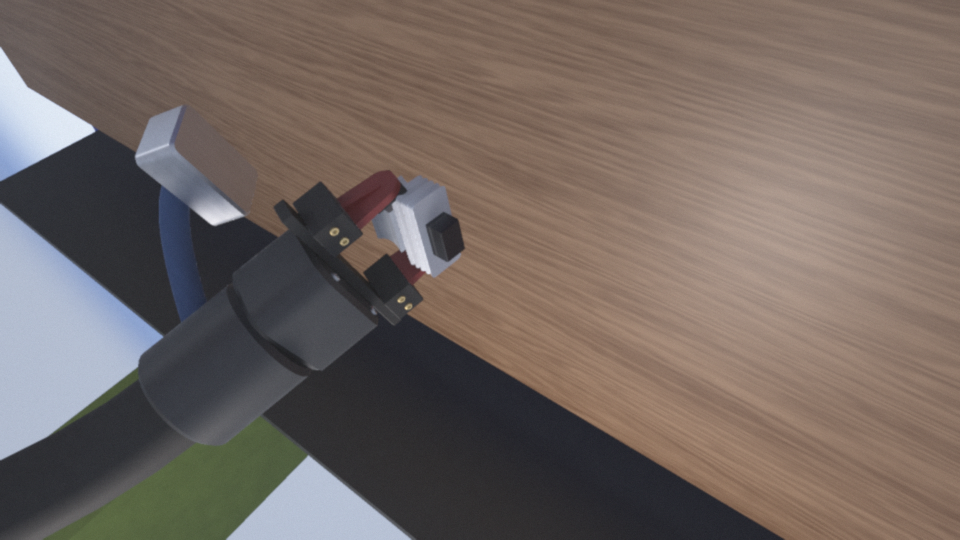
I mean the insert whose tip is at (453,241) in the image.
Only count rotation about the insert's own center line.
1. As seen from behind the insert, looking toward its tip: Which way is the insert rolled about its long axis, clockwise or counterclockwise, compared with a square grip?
Counterclockwise
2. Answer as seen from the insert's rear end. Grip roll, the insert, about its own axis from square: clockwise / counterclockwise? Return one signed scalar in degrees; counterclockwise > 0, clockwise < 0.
+18.4
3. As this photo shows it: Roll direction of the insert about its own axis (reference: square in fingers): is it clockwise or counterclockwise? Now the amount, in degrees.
Clockwise, 18.4°
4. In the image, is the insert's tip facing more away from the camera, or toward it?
Toward
